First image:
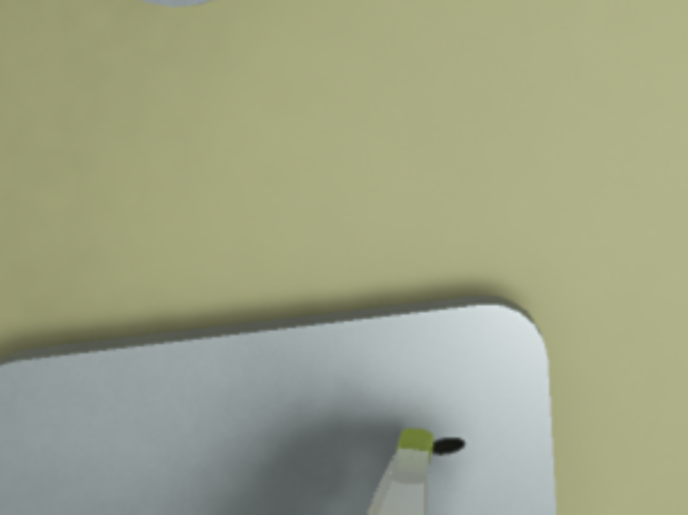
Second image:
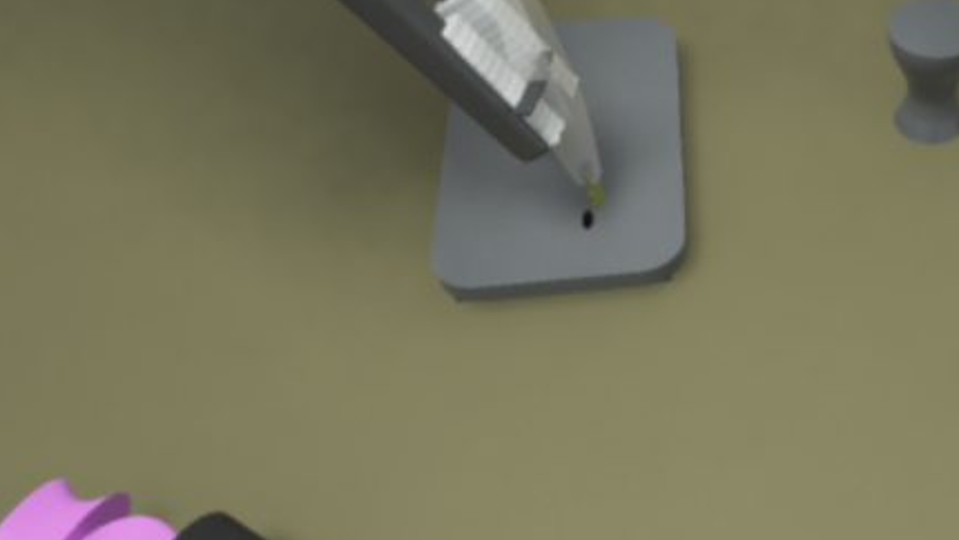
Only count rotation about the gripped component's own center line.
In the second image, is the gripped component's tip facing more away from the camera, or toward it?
Away

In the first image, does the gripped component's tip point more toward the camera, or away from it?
Away
